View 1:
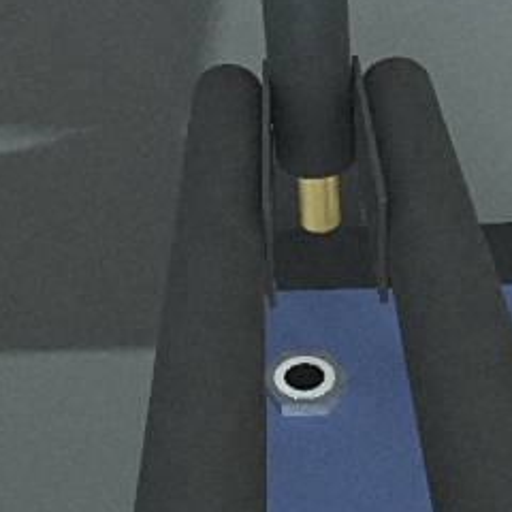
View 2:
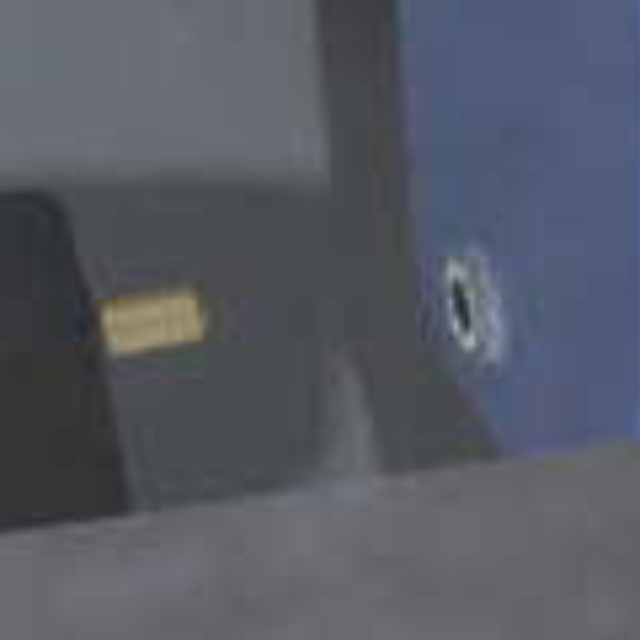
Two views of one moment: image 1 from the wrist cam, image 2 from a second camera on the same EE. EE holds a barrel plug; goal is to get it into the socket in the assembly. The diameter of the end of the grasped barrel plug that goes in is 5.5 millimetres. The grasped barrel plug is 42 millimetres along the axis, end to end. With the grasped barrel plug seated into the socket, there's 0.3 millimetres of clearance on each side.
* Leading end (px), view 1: [321, 225]
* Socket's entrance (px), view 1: [304, 376]
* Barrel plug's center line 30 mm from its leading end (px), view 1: [306, 31]
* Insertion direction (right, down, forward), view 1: [0.06, 0.92, 0.38]
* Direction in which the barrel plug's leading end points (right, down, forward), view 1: [0.09, 0.92, 0.39]
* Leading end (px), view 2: [203, 310]
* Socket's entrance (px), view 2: [461, 305]
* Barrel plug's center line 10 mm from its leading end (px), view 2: [106, 329]
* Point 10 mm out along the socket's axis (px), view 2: [361, 322]
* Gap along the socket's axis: 25.2 mm
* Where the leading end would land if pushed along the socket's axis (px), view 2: [454, 267]
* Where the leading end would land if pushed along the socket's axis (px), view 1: [327, 368]
